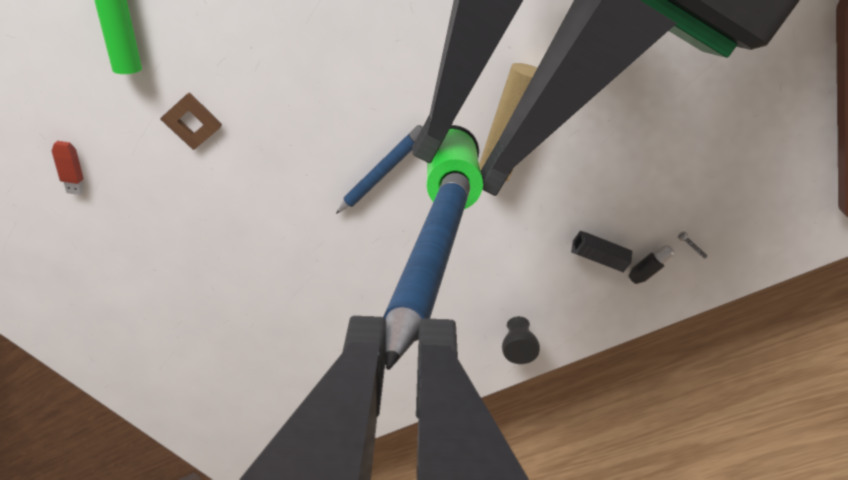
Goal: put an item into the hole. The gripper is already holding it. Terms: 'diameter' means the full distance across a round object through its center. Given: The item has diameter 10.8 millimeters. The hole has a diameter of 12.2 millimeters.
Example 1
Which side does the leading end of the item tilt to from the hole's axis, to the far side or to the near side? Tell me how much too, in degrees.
far side, 1.4°
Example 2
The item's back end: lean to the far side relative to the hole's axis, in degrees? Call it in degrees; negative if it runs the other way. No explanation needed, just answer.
-1.4
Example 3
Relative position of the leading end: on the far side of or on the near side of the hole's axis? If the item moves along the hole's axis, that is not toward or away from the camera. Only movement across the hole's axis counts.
near side
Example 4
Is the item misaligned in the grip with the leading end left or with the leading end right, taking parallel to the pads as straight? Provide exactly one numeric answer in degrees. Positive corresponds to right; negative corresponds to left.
10.1
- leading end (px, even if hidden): (456, 186)
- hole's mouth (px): (454, 185)
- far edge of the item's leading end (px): (457, 197)
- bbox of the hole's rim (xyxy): [439, 171, 470, 200]
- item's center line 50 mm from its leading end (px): (432, 249)
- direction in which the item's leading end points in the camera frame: [0.19, -0.45, 0.87]
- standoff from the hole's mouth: 12.7 mm
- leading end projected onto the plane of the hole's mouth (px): (455, 173)
